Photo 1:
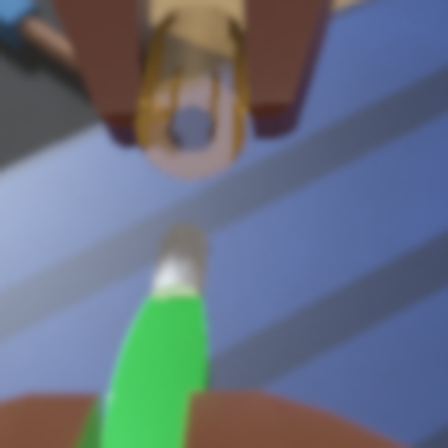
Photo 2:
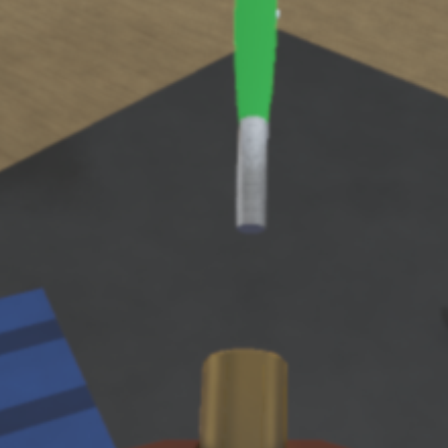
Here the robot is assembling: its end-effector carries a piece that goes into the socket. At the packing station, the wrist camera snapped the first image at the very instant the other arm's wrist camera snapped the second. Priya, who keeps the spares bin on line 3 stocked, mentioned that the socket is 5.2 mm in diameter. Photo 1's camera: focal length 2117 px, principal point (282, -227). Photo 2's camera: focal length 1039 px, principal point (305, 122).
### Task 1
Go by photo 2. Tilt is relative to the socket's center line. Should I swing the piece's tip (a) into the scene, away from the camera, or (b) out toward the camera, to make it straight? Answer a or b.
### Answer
b
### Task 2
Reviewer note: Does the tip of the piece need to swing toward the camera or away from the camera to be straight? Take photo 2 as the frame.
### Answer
The tip needs to swing 7° toward the camera.
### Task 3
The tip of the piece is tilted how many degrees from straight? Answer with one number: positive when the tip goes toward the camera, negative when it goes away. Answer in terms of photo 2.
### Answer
-7°
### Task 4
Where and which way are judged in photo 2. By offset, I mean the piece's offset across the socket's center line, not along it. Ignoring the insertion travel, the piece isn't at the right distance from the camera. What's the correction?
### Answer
Bring it closer to the camera.
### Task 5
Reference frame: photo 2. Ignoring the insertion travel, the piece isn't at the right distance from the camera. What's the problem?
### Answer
It's too far from the camera.
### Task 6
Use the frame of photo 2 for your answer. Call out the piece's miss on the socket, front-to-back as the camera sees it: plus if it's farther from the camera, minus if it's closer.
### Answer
+3 mm
